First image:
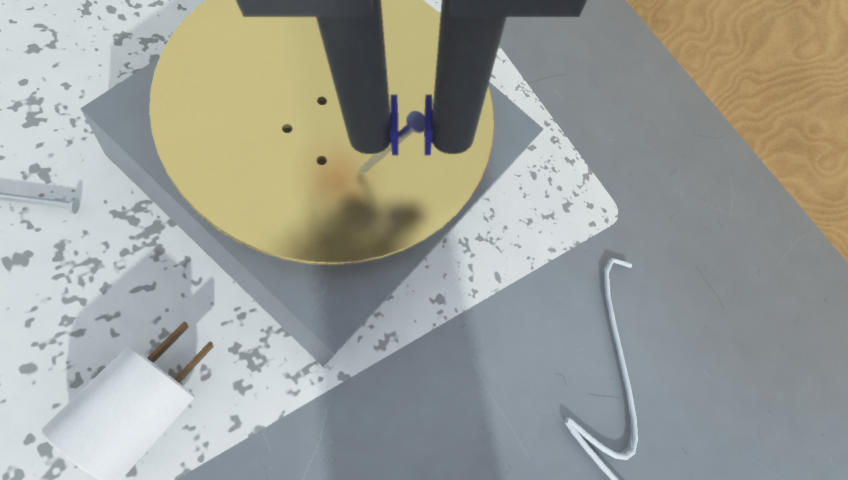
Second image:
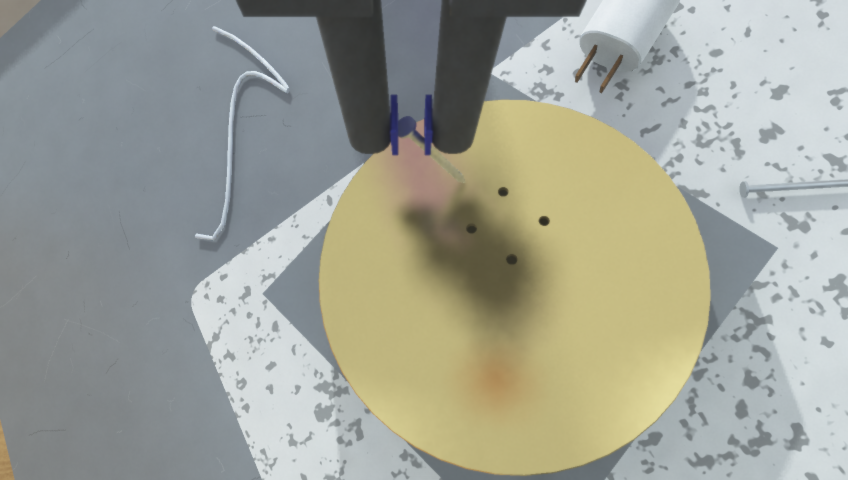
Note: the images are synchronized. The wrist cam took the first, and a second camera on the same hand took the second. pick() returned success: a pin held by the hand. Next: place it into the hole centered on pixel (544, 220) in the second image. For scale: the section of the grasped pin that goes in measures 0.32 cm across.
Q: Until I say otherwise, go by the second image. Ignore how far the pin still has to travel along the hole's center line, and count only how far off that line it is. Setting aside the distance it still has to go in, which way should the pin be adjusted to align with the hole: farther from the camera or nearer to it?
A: Nearer

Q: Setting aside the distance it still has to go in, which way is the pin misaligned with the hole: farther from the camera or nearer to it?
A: Farther

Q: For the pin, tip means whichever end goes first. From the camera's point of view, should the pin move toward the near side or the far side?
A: Toward the near side.

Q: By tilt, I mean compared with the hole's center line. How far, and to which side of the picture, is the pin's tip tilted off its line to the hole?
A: 20° to the right

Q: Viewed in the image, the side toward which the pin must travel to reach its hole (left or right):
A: Right

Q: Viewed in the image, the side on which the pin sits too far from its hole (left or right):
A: Left
